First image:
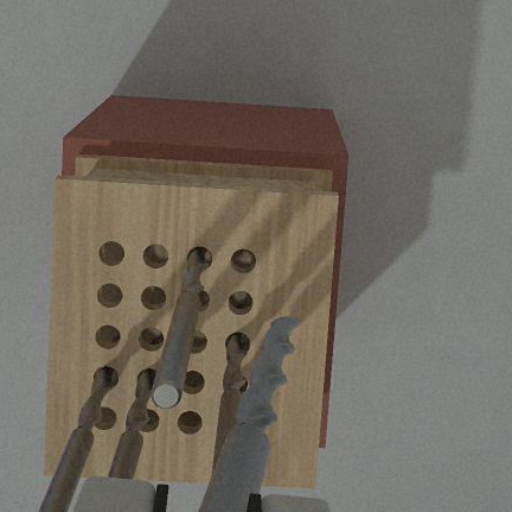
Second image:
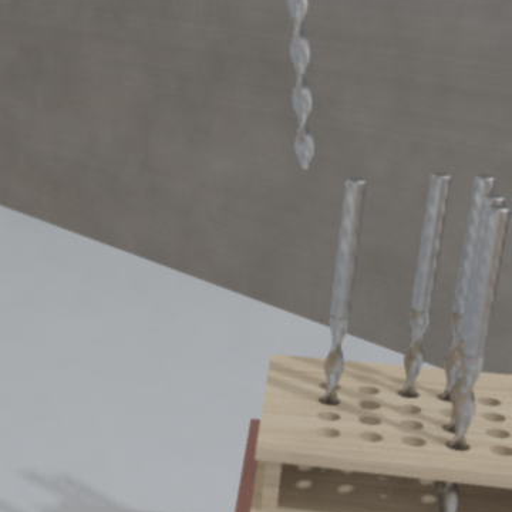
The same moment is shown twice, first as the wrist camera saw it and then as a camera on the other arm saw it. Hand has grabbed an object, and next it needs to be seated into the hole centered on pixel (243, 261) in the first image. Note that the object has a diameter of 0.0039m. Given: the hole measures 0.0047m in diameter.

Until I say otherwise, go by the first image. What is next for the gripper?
Swing the object's tail end 6 deg right and 8 deg to the far side, pivoting on its leading end. Shift the object 7 mm left and 10 mm to the far side. Then push it straight in.
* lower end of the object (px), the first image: (285, 323)
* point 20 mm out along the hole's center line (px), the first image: (238, 307)
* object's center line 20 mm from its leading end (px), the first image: (267, 381)
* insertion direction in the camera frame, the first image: [-0.03, -0.12, 0.99]
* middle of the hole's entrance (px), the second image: (329, 386)
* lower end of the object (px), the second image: (305, 166)
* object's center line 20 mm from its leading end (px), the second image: (300, 70)
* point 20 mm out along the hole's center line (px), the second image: (340, 299)
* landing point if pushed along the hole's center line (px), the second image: (283, 371)
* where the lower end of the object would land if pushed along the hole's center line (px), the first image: (282, 210)
